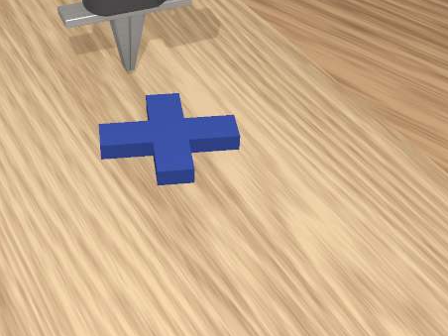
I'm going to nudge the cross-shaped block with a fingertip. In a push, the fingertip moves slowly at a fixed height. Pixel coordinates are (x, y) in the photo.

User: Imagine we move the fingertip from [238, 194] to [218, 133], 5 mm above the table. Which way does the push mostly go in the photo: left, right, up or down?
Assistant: up

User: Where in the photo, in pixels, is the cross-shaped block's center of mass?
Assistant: [168, 136]

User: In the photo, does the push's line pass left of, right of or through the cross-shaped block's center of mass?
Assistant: Right of it

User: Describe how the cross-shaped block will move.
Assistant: It slides, and turns counterclockwise by about 20° (seen from above).
